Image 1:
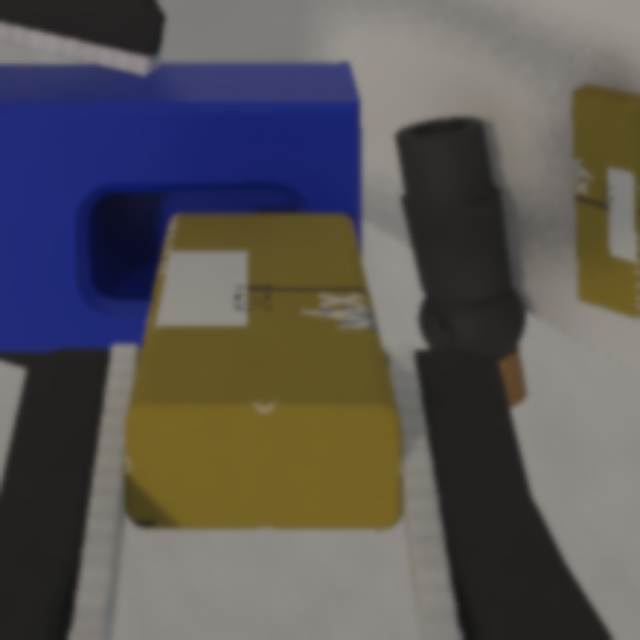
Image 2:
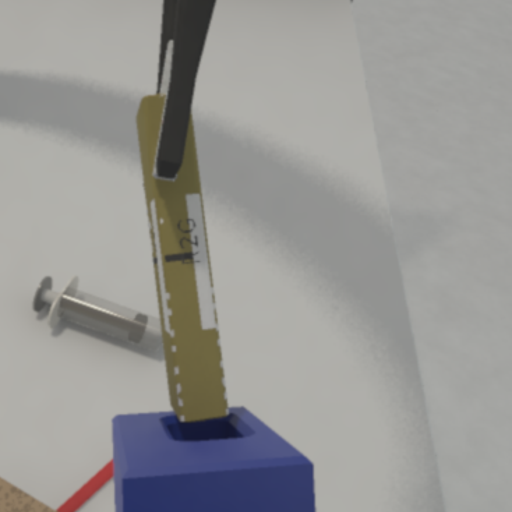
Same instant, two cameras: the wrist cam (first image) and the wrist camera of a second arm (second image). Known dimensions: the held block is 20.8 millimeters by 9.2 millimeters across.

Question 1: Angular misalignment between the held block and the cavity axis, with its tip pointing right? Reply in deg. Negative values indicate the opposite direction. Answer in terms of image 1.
1
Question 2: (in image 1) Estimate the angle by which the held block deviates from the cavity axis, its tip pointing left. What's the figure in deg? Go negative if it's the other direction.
-1
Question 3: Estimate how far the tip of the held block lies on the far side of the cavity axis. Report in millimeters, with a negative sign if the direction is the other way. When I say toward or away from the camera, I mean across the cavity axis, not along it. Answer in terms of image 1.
-0.3
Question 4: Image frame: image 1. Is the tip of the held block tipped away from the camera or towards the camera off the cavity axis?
Away
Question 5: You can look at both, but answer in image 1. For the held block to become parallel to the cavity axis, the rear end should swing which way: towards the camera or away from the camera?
Away
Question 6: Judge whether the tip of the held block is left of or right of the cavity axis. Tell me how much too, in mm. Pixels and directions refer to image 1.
7.5 mm right
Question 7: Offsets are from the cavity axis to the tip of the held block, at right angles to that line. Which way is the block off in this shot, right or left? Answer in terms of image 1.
It's off to the right.
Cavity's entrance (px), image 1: (194,250)
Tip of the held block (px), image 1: (261,254)
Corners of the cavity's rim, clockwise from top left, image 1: (87,195), (301,194), (302,305), (88,305)
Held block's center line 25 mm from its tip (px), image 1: (261,321)
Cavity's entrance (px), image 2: (204,425)
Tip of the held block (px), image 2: (198,410)
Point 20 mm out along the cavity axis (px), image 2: (200,318)
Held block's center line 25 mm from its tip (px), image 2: (183,284)
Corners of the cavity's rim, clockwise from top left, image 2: (164,416), (226,412), (251,435), (178,441)
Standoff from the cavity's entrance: 1.5 mm
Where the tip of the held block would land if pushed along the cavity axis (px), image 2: (198,418)
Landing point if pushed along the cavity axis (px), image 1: (261,249)
